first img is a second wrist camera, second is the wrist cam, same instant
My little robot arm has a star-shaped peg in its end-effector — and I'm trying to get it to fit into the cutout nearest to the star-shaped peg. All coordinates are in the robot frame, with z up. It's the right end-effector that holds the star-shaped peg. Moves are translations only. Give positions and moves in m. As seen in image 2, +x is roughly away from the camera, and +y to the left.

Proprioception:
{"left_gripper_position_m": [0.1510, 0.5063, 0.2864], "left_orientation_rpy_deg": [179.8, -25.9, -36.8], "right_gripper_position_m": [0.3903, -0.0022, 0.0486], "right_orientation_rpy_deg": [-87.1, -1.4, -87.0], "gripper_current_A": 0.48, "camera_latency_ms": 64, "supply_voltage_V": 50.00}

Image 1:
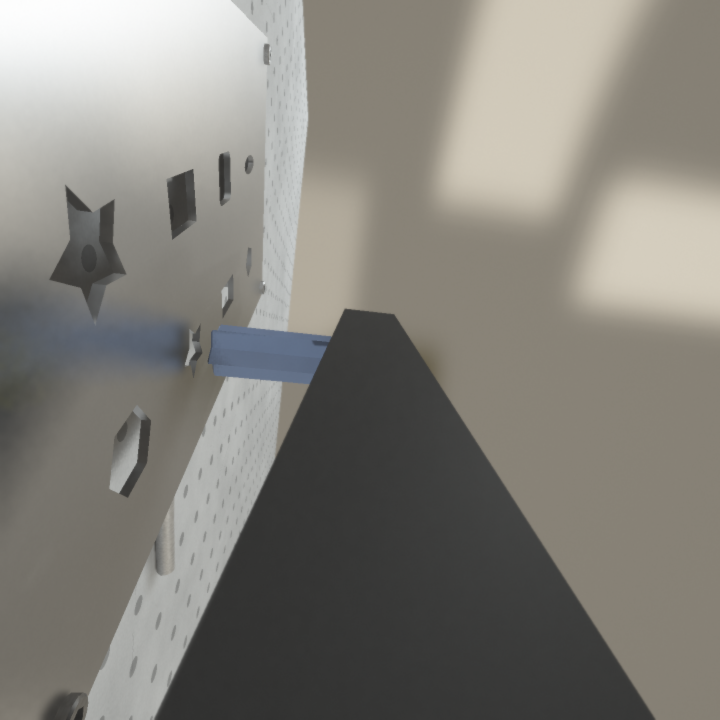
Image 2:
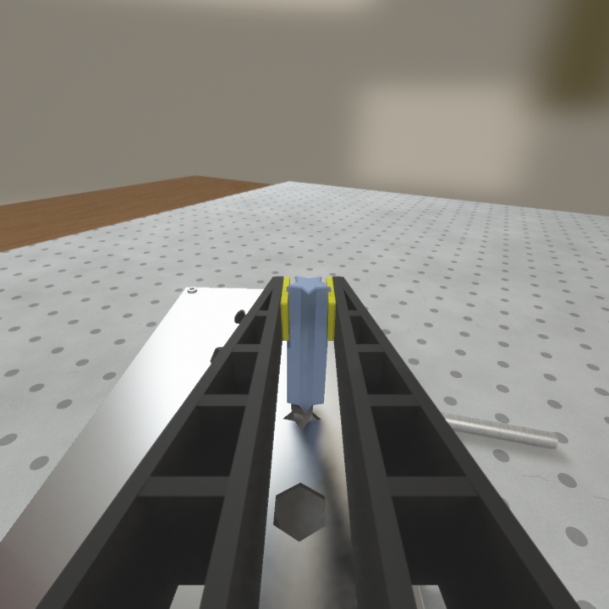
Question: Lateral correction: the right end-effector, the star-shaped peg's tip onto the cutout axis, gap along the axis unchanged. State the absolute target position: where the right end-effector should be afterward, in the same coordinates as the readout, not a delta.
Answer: [0.3870, -0.0012, 0.0486]
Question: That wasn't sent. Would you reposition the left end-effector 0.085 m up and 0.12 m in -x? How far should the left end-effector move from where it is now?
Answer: [-0.1200, 0.0000, 0.0850]
